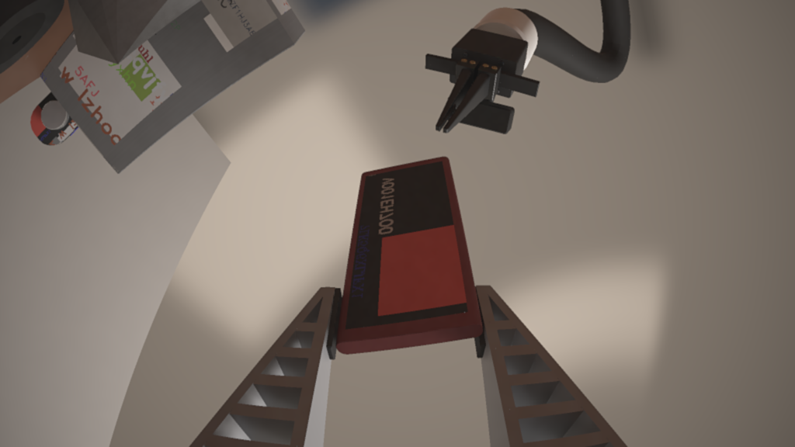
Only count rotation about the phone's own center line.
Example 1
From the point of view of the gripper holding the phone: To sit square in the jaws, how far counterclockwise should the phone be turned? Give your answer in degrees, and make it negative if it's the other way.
-12
